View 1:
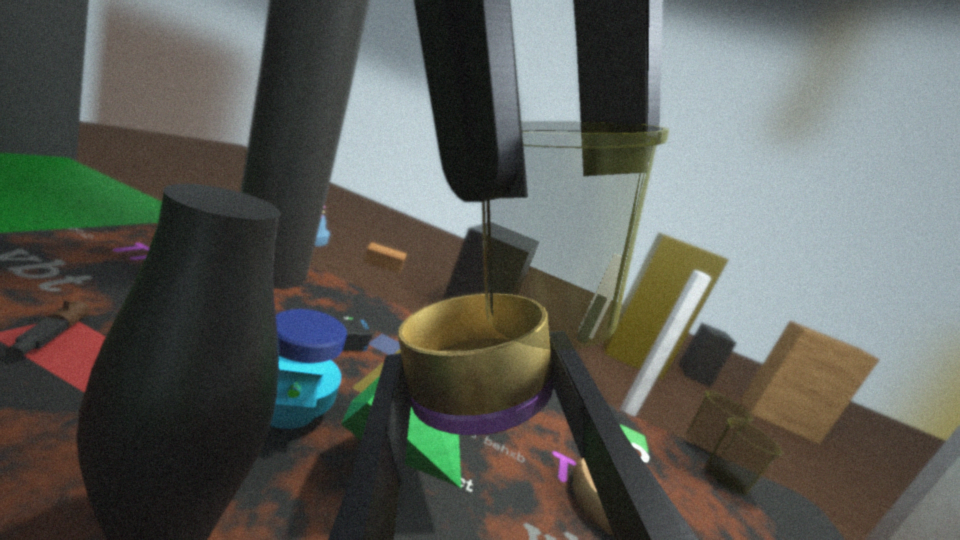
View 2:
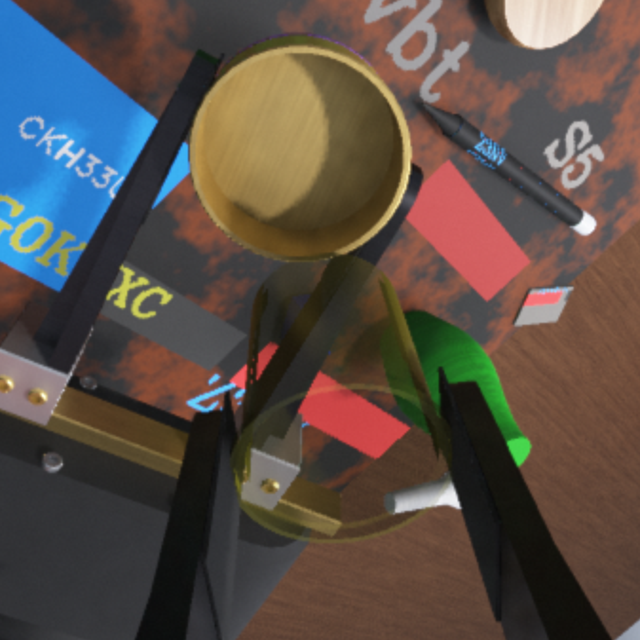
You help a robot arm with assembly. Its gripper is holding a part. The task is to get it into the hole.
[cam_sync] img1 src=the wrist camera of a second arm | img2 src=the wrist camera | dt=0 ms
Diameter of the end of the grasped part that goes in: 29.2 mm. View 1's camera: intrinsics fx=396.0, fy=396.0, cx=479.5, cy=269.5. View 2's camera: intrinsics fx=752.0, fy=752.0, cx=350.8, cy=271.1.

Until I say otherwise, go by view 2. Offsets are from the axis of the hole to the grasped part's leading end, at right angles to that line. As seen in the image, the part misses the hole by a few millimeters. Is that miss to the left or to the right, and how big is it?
To the right, 2.2 mm

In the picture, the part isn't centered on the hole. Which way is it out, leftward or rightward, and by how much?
Rightward, 2.2 mm

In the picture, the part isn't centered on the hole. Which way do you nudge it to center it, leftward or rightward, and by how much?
Leftward, 2.2 mm

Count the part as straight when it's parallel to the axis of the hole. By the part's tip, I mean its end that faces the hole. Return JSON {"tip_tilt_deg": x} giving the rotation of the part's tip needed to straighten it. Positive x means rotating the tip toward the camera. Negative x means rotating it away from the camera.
{"tip_tilt_deg": -11}

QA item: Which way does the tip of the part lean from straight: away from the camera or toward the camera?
The tip leans 11° toward the camera.

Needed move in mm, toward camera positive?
29.4 mm

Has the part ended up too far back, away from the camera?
Yes

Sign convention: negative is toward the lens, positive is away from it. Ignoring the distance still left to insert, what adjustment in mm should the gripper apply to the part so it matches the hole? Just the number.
-29.4
